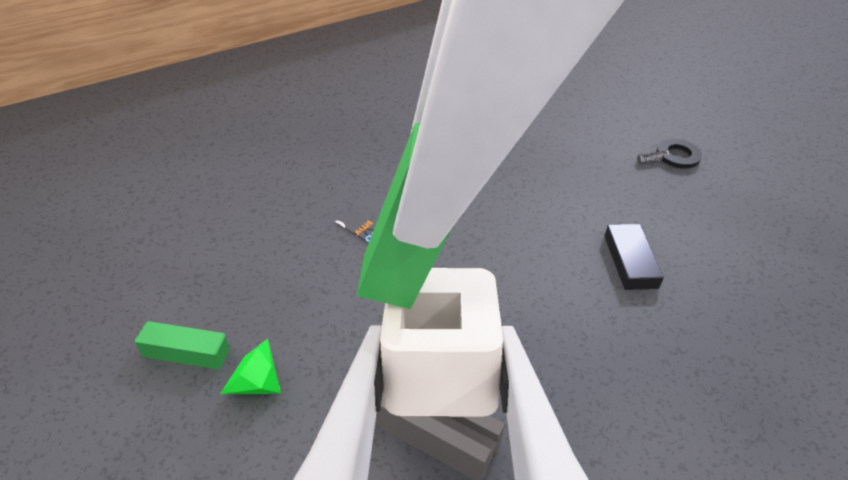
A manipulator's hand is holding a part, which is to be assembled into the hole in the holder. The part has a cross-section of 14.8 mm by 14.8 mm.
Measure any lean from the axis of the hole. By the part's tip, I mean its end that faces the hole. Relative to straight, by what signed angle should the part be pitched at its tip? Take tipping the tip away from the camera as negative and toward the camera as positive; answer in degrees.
+16.1°

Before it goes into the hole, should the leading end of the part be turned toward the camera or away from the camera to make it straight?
toward
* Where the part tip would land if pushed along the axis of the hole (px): (386, 294)
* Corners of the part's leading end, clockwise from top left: (366, 260), (410, 272), (406, 307), (359, 296)

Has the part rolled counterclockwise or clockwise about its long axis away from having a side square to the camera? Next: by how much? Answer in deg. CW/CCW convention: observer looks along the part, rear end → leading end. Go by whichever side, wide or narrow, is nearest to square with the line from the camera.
Counterclockwise, 12.1°

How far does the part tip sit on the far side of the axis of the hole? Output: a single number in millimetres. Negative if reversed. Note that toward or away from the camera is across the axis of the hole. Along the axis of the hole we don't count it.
7.5

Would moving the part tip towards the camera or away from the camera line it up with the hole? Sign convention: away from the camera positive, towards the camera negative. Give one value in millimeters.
-7.5
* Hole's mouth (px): (431, 310)
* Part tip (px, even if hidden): (385, 283)
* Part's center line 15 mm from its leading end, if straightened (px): (383, 236)
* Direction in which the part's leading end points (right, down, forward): [-0.32, 0.66, 0.68]
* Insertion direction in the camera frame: [0.01, 0.86, 0.51]
